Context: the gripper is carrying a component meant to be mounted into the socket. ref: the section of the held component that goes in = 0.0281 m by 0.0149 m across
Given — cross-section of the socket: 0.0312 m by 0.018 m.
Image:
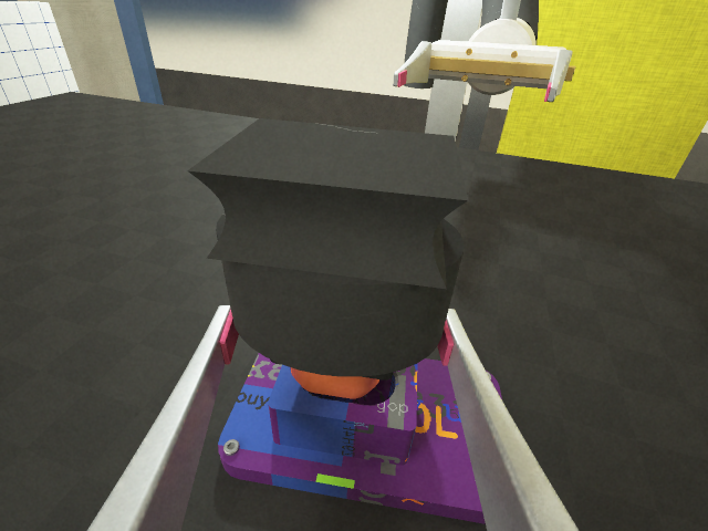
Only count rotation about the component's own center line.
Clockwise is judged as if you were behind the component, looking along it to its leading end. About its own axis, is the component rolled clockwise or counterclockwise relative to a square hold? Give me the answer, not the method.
Clockwise
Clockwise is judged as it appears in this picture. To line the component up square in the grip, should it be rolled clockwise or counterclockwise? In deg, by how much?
Counterclockwise, 10°
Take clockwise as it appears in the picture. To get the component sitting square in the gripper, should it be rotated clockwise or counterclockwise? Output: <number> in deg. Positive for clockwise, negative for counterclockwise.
-10
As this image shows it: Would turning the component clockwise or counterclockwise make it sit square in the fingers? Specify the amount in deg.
Counterclockwise, 10°
